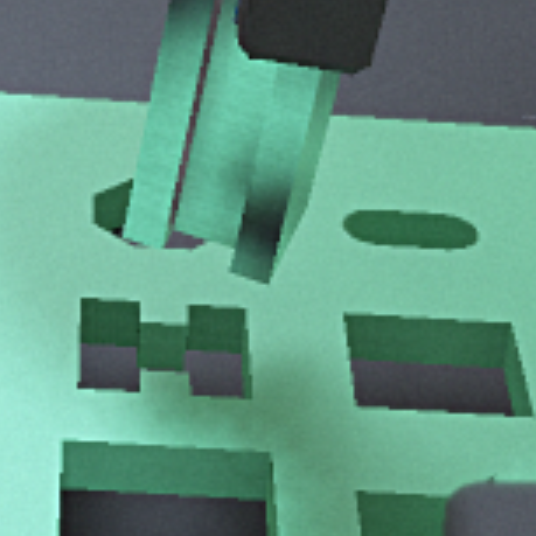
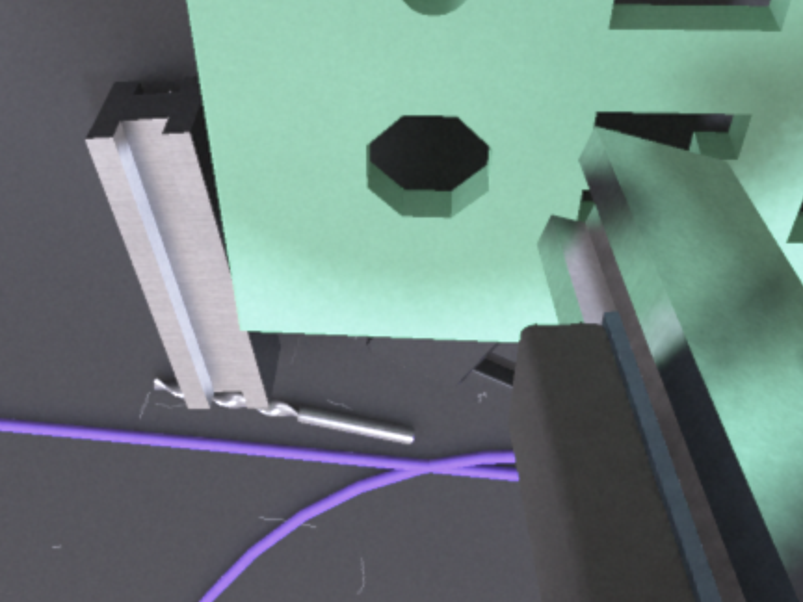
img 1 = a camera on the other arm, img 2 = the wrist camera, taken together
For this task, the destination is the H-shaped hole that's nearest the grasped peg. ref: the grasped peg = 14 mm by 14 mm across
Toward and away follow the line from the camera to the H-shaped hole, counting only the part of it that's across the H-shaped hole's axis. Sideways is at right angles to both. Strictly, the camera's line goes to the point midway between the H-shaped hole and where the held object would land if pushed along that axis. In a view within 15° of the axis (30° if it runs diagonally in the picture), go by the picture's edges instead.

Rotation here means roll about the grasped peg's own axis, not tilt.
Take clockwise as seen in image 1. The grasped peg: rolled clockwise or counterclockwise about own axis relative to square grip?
clockwise
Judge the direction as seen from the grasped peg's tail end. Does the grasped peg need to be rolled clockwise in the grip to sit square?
no
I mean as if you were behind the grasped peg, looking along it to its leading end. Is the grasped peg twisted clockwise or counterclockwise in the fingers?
clockwise
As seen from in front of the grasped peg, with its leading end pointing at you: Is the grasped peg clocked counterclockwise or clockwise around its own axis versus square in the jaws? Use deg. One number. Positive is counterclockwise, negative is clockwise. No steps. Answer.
17
